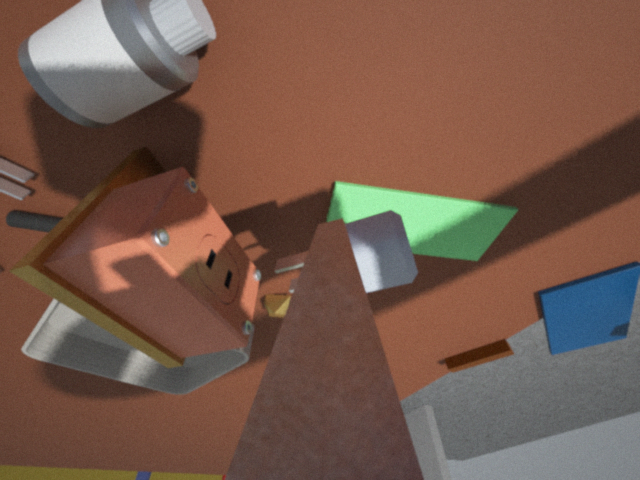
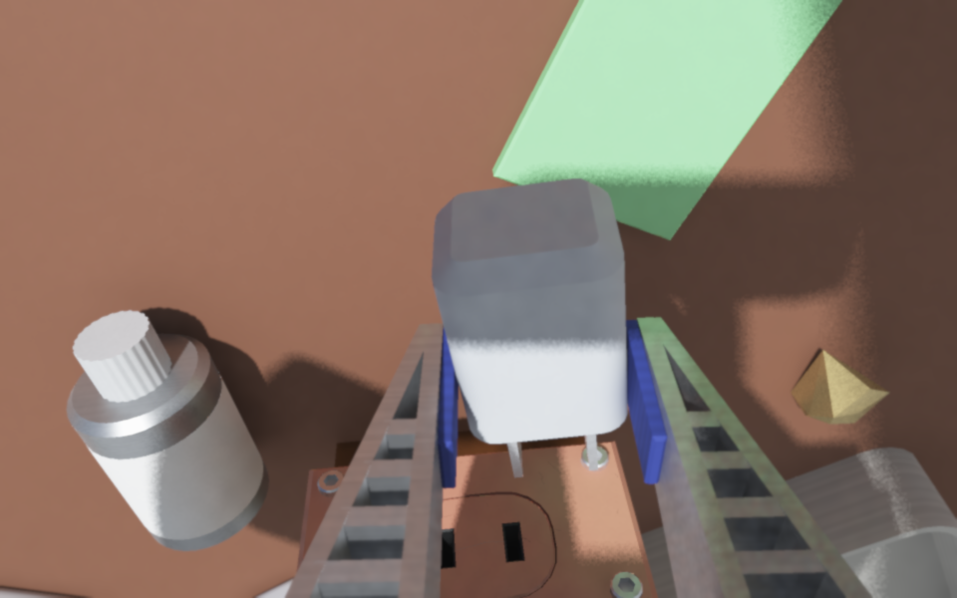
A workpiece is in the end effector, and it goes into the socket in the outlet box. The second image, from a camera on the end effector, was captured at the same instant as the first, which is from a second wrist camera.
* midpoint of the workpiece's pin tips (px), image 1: [283, 276]
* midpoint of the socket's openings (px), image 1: [220, 269]
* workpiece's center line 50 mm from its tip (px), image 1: [403, 245]
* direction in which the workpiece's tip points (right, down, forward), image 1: [-0.92, 0.27, 0.29]
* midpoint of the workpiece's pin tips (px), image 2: [554, 459]
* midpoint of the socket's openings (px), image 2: [479, 544]
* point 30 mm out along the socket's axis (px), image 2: [469, 441]
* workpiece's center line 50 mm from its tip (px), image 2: [523, 230]
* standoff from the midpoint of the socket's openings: 20.6 mm
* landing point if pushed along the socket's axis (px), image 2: [553, 528]
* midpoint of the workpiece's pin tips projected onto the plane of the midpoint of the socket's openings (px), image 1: [239, 286]
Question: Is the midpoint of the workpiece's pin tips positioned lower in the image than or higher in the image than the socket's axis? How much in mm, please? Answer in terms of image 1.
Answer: lower, 8.6 mm
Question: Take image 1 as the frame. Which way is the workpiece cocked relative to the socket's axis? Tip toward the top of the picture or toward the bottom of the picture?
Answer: down
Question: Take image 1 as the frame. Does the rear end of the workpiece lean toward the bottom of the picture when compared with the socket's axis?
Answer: no
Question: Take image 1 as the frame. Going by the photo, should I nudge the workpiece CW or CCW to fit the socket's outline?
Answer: Nudge it 4° CCW.
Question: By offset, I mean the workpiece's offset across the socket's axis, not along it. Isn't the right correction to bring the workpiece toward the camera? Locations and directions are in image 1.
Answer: Yes
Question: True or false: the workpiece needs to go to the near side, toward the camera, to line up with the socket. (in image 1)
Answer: True
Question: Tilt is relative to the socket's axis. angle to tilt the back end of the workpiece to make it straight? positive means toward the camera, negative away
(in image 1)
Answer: -6°
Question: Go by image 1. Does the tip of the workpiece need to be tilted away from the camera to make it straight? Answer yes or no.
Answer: no
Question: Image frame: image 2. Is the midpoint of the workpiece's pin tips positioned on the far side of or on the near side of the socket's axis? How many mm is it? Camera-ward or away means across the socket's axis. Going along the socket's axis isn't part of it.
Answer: far side, 3.2 mm
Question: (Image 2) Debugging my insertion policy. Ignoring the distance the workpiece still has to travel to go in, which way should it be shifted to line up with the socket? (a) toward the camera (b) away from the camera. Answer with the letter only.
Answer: a
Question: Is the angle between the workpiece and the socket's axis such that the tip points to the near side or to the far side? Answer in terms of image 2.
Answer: far side
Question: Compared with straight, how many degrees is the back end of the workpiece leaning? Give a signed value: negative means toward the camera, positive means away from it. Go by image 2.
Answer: -3°
